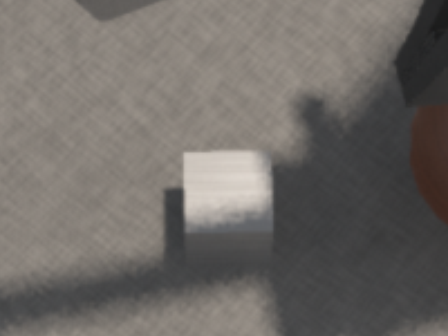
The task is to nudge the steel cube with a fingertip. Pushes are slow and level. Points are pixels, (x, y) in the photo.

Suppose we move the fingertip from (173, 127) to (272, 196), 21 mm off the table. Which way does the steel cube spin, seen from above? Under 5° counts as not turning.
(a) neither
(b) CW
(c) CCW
b
